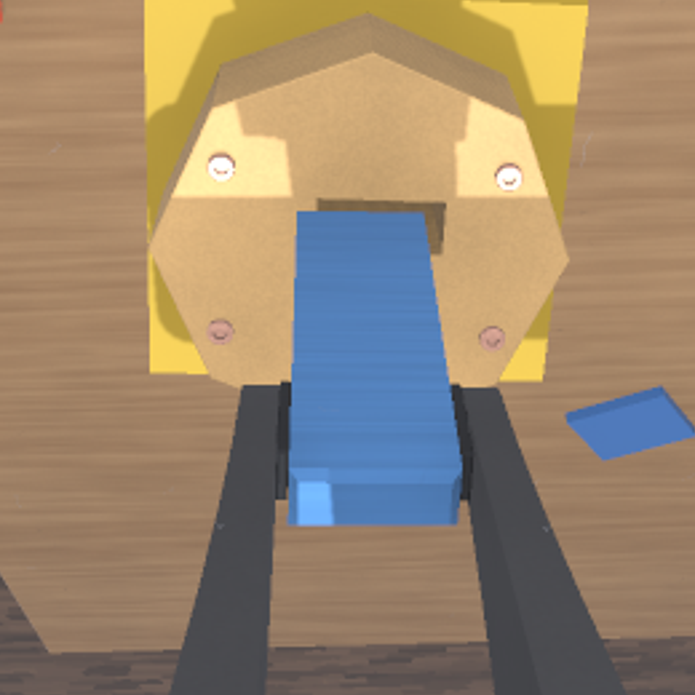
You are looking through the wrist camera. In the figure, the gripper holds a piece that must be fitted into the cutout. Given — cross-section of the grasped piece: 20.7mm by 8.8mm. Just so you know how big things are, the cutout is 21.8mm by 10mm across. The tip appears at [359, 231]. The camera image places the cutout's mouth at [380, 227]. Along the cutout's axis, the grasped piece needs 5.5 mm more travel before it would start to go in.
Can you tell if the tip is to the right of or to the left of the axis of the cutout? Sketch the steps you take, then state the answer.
Tip at [359, 231], cutout at [380, 227]
Gap along the axis ≈ 5.5 mm
Pushed straight in, it lands at [358, 217]
Its miss has a component of 21.0 px left
Scale that way ≈ 5.91 px/mm
Offset = 21.0 / 5.91 = 3.6 mm
Answer: left
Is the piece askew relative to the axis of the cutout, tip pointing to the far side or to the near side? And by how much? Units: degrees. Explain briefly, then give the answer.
If it were straight, the piece would be seen about 26° from end-on
It's seen about 29° from end-on
Its rear end leans 29 - 26 = 3° to the far side, so its tip points to the near side
Answer: near side, 3 deg
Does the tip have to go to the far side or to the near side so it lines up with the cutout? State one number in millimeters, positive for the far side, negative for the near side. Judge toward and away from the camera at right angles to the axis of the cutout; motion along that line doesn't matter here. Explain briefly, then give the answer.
Tip at [359, 231], cutout at [380, 227]
Gap along the axis ≈ 5.5 mm
Pushed straight in, it lands at [358, 217]
Its miss has a component of 11.4 px to the near side
Scale that way ≈ 5.32 px/mm
Offset = 11.4 / 5.32 = 2.1 mm
Answer: 2.1
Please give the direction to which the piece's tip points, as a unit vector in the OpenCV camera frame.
[-0.06, -0.45, 0.89]
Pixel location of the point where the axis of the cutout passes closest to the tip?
[381, 241]
